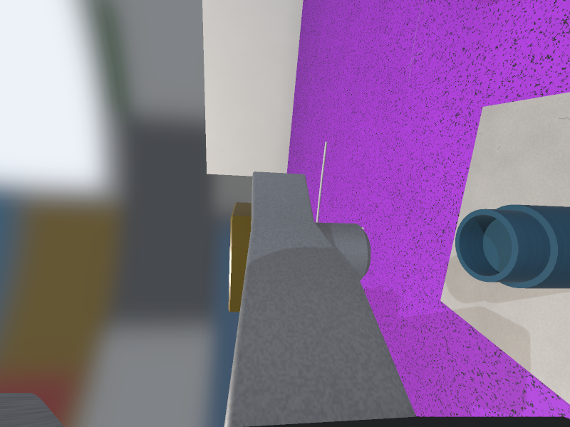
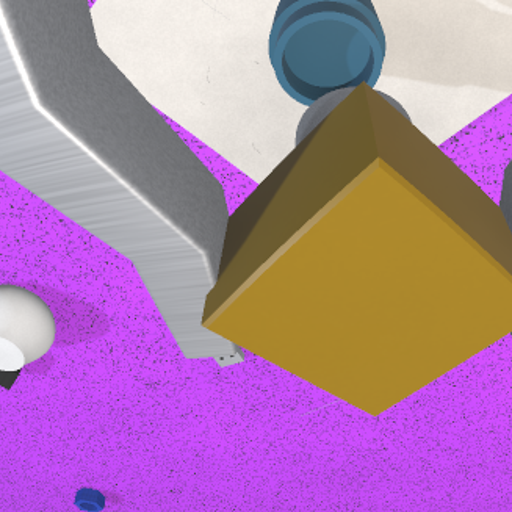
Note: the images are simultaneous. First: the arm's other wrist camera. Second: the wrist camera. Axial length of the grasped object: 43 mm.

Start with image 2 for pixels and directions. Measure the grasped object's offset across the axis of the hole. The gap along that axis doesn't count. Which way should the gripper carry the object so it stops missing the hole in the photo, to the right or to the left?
It should carry it to the left.
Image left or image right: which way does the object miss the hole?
Image right
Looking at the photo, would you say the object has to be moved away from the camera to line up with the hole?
Yes
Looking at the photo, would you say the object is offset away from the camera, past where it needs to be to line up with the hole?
No
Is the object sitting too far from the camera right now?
No
